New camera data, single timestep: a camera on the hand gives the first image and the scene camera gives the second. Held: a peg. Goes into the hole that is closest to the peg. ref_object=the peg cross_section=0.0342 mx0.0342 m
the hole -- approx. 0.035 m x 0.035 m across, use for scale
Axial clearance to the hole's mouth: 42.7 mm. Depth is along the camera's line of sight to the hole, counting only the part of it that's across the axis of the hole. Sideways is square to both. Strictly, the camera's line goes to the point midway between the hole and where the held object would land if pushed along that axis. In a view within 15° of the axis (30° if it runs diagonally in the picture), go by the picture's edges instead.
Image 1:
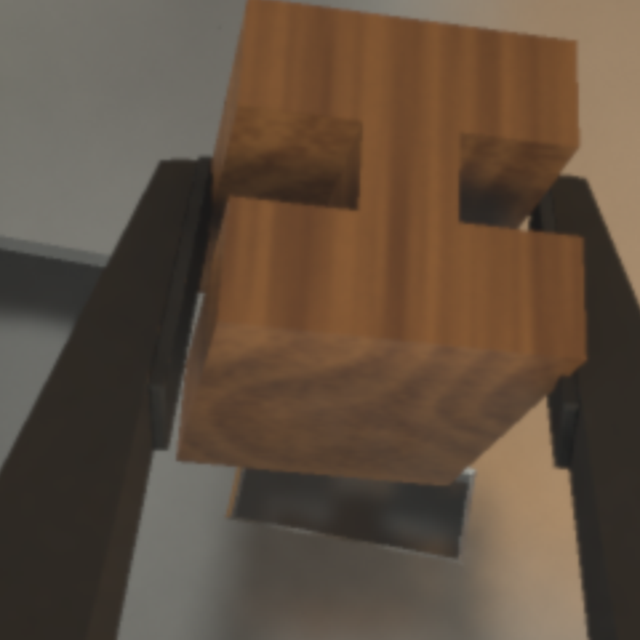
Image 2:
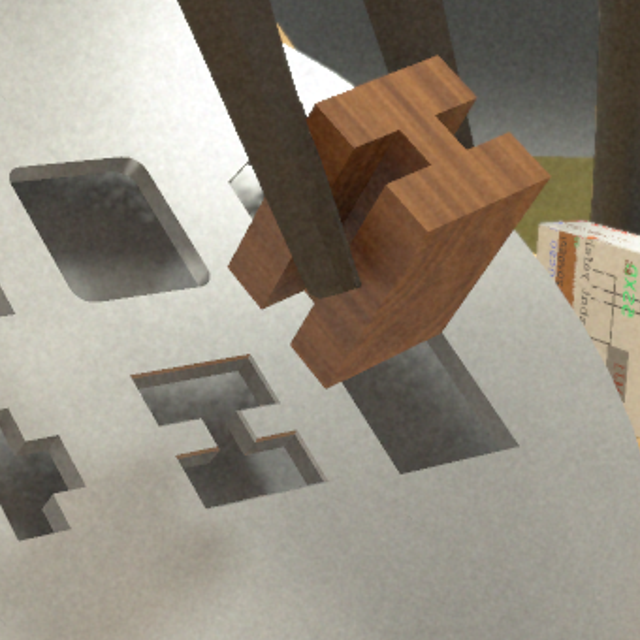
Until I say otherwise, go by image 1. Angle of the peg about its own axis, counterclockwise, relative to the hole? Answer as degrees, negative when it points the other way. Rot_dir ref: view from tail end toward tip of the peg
8

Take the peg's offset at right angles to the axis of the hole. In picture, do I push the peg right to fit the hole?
Yes

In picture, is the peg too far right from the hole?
No

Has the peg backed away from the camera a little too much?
No

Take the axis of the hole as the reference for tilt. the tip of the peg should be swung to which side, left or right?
right
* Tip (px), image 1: (321, 341)
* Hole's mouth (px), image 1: (364, 424)
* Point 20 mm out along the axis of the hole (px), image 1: (366, 384)
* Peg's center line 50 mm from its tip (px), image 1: (402, 185)
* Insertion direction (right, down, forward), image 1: [0.00, 0.47, 0.88]
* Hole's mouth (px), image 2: (229, 428)
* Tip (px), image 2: (334, 300)
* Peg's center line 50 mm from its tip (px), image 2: (426, 151)
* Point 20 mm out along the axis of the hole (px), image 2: (271, 376)
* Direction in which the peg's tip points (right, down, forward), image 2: [-0.22, 0.63, 0.74]
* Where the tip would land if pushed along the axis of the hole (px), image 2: (242, 414)
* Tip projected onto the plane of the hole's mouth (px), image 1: (324, 436)
